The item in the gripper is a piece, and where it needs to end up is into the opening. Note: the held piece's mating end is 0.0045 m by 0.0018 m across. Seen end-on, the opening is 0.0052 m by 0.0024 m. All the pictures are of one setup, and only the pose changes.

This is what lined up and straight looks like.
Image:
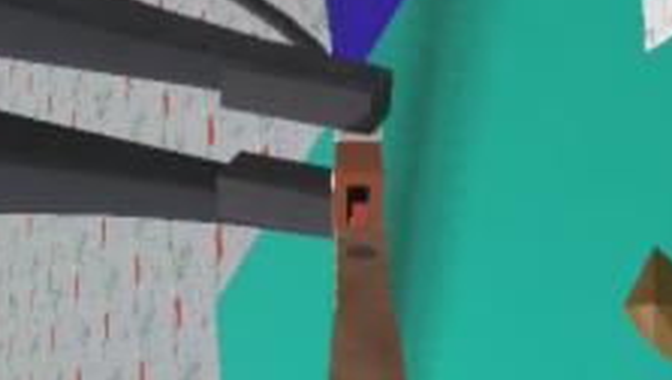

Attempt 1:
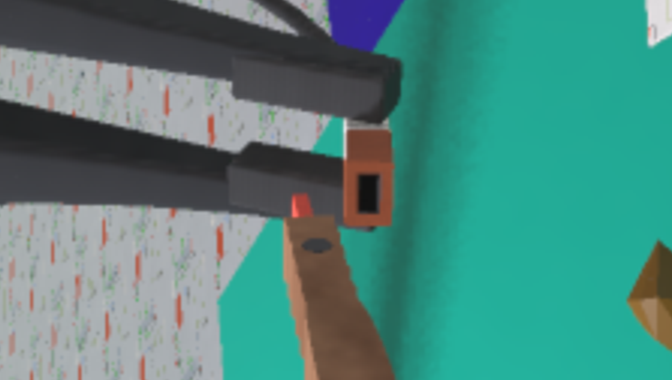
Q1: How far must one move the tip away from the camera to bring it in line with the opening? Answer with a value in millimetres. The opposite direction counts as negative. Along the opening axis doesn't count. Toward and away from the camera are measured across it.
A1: 1
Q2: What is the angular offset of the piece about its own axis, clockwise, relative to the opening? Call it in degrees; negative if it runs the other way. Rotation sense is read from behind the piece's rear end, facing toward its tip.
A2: 0.0
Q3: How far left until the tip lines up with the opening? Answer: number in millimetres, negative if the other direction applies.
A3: -9
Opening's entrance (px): [368, 194]
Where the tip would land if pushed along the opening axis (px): [300, 185]
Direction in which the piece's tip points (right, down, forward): [-0.13, -0.47, 0.87]

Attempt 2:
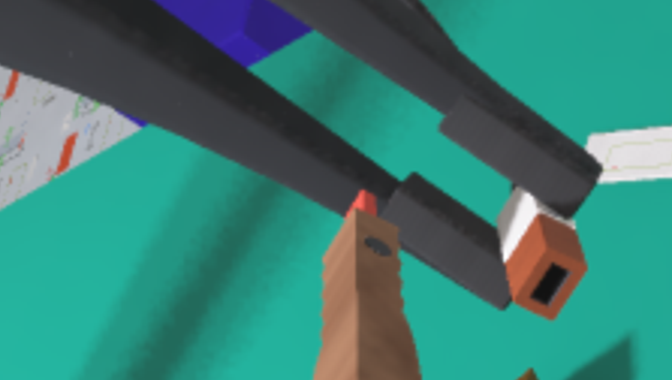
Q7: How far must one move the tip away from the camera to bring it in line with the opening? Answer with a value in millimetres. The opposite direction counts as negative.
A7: 15
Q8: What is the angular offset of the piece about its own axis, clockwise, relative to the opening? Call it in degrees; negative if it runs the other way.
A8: 1.0
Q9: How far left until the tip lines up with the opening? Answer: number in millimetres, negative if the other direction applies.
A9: -22
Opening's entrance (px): [550, 284]
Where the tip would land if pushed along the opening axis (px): [359, 203]
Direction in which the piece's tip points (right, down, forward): [0.01, -0.47, 0.88]

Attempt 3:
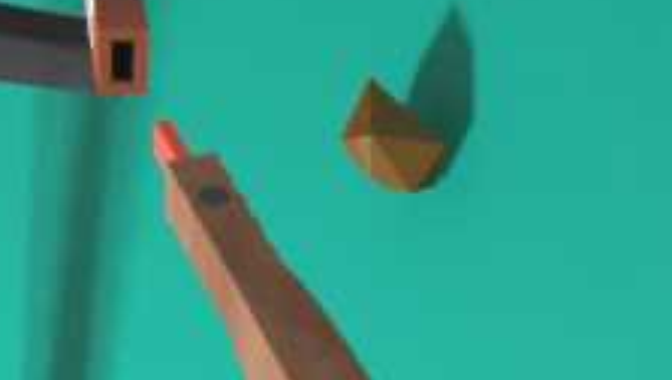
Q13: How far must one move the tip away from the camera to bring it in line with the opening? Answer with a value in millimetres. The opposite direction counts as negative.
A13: -3
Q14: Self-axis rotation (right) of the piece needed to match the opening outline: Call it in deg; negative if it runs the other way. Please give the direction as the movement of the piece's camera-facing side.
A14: 3.8
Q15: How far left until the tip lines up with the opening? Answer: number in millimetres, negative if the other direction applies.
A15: 3
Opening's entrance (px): [123, 61]
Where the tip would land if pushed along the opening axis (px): [151, 82]
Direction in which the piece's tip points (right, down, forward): [-0.40, -0.62, 0.67]

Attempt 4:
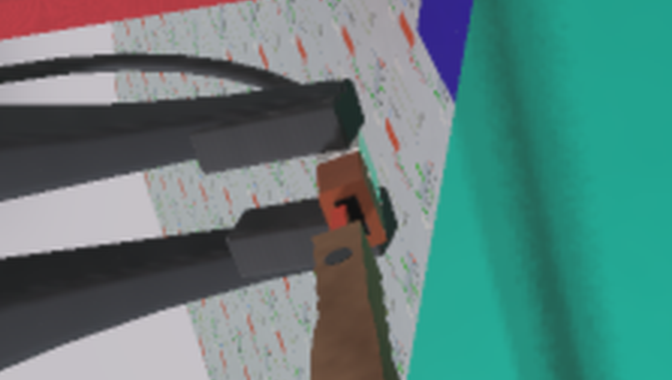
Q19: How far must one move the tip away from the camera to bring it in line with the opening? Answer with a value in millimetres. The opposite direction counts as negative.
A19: 0
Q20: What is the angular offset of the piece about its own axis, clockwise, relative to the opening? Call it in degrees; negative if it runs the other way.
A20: -0.9
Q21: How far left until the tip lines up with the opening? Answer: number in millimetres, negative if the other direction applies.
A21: -1
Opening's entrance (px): [352, 218]
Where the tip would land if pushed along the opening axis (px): [343, 221]
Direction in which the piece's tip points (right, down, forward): [-0.04, -0.44, 0.90]

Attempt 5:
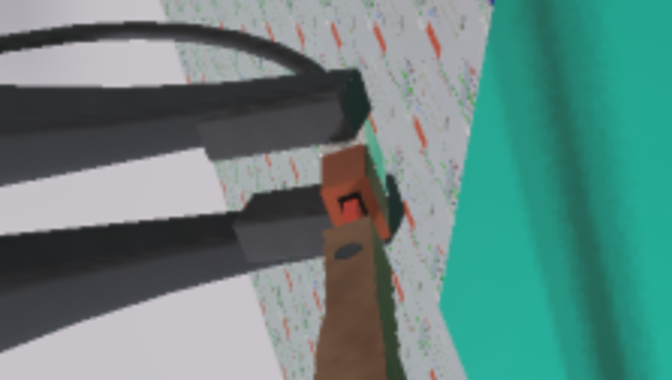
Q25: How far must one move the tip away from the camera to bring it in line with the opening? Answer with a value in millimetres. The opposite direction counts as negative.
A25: 0
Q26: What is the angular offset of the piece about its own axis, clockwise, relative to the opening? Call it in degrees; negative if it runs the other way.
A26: 0.0
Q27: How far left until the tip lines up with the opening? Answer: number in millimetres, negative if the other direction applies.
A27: 0
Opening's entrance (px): [355, 214]
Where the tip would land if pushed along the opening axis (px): [356, 215]
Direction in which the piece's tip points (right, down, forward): [-0.01, -0.45, 0.89]

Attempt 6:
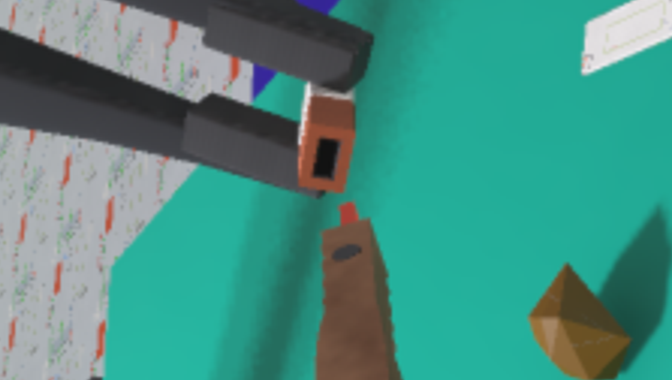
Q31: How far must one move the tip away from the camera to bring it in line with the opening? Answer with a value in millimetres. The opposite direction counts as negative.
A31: -3
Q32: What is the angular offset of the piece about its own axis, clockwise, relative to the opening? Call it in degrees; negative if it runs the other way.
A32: -27.6
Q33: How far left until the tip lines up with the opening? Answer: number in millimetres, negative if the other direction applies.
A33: 3
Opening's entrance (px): [326, 158]
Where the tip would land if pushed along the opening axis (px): [350, 181]
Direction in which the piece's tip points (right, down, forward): [-0.02, -0.45, 0.89]

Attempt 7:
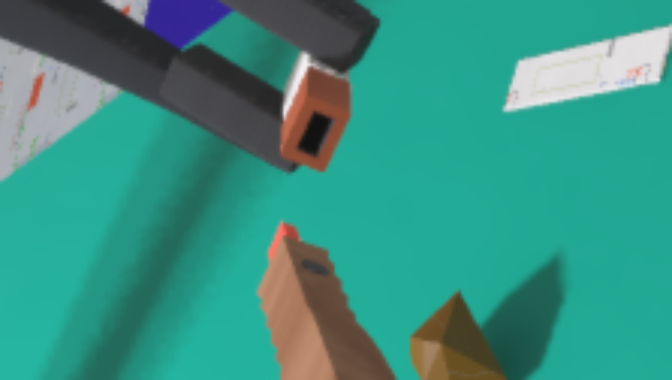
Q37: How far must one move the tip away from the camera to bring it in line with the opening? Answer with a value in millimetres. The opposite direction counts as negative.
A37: -11
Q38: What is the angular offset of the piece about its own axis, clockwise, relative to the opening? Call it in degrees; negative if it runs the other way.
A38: 0.1
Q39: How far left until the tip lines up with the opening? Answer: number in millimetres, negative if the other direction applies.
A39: -4
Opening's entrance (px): [315, 134]
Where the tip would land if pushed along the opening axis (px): [283, 213]
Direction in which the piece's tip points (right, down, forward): [-0.17, -0.40, 0.90]
